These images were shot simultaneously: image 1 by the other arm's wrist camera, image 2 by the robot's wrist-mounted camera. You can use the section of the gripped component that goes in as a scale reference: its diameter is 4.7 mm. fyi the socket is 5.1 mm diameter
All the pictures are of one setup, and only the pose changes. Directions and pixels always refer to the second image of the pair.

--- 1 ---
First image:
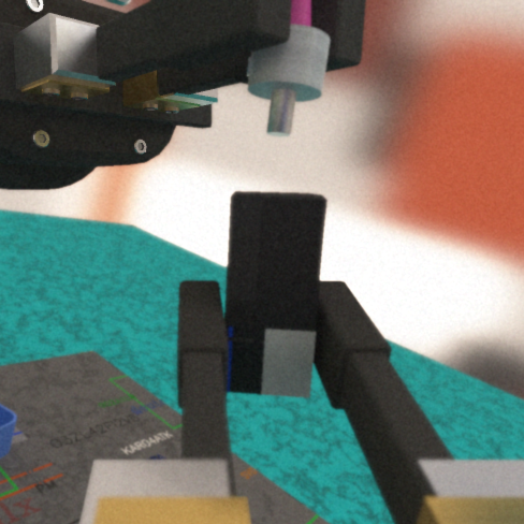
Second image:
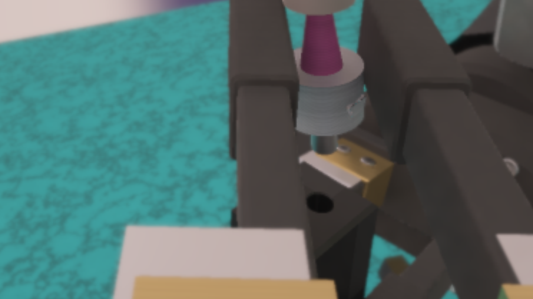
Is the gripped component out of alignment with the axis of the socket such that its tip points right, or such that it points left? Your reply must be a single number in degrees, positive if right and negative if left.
6
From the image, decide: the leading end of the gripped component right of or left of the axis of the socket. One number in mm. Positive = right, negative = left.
-0.2
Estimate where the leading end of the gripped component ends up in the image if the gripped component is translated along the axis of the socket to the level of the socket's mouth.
[319, 195]
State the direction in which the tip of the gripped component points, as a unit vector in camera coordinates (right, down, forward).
[0.11, 0.91, 0.41]

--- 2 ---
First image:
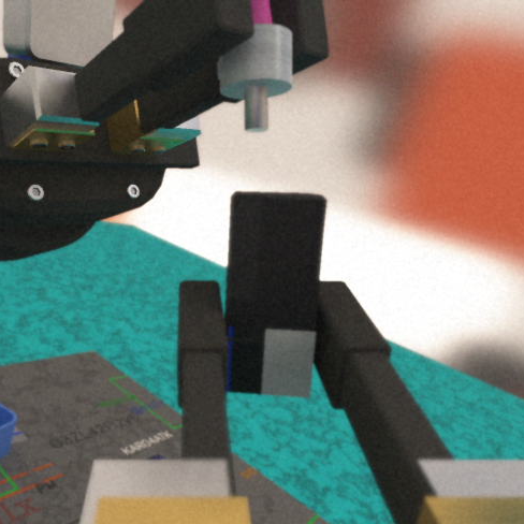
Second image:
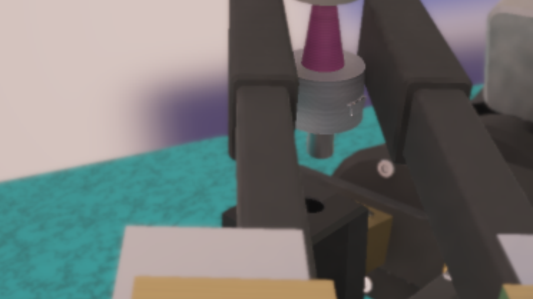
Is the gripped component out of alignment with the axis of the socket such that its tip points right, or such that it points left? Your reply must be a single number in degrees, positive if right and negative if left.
0
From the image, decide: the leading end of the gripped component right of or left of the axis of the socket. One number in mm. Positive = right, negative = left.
1.4
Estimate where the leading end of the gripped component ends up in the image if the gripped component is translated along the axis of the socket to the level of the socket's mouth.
[318, 213]
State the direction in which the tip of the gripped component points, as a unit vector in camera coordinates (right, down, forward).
[0.03, 0.95, 0.32]

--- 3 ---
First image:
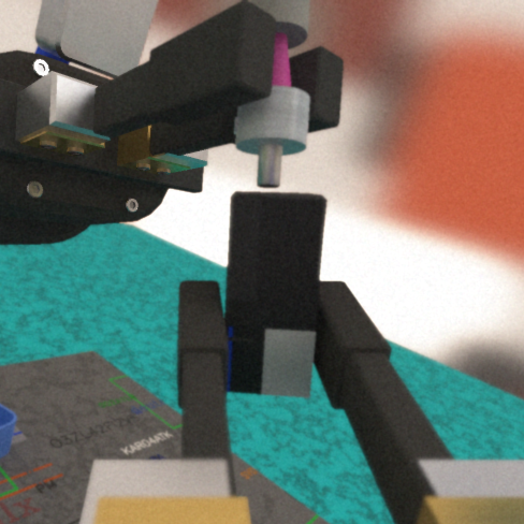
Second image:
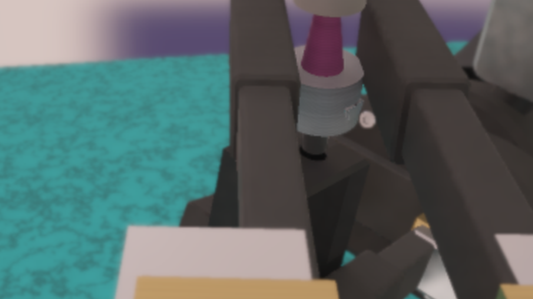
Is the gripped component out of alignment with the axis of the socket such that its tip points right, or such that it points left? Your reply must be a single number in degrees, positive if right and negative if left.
6
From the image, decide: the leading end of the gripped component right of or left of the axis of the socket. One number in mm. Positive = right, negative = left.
0.0
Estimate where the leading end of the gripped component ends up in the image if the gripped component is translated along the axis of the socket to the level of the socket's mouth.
[312, 152]
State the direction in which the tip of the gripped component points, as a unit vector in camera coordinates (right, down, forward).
[-0.01, 0.90, 0.44]

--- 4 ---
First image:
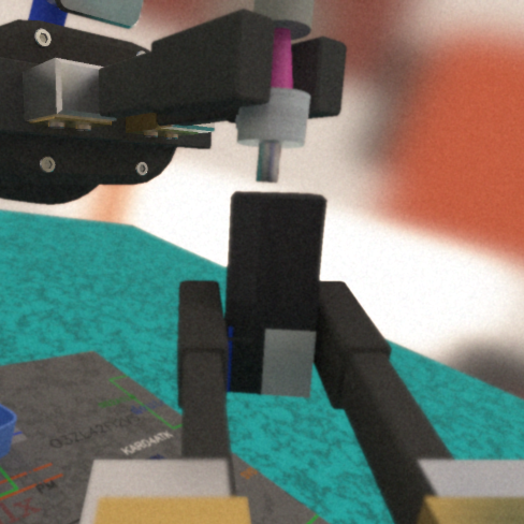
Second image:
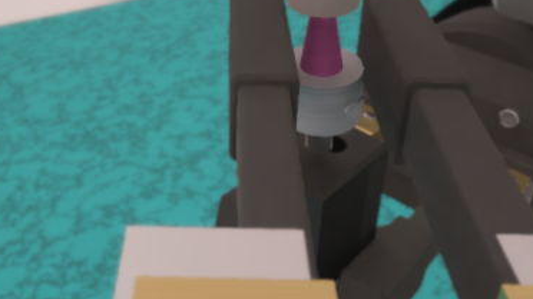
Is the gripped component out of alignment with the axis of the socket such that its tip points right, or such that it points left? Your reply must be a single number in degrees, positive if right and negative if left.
3
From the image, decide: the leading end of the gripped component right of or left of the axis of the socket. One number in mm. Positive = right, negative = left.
-2.4
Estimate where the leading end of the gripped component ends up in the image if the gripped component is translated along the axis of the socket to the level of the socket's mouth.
[318, 154]
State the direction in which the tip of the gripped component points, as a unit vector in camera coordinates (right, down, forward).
[0.05, 0.90, 0.44]
